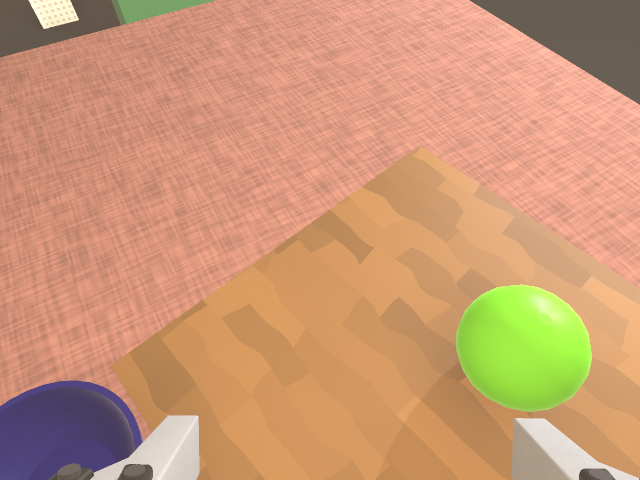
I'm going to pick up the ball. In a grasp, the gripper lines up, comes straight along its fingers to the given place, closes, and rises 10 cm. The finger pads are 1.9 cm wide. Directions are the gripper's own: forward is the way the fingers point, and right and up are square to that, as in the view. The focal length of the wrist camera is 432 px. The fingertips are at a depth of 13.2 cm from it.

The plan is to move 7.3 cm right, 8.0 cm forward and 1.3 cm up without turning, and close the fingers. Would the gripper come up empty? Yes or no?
No
